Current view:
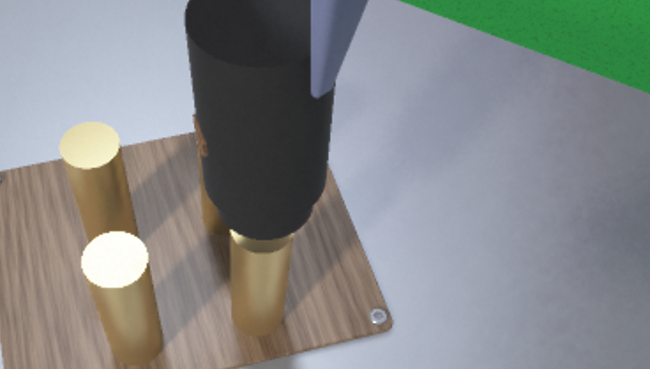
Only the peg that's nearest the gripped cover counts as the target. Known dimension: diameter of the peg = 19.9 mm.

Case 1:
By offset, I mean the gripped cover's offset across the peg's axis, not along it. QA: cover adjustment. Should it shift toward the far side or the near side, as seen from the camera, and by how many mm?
Far side, 4.6 mm

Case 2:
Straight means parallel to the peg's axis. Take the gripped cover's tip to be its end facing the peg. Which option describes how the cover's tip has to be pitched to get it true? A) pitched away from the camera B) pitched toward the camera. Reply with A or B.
A

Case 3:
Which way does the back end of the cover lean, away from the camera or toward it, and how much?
Away from the camera, 2.6 degrees.

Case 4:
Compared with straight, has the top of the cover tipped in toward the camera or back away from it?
It has tipped 2.6 degrees back away from the camera.

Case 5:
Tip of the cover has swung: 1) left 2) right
2

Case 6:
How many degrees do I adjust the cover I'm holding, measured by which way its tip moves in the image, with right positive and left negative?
-2.6°
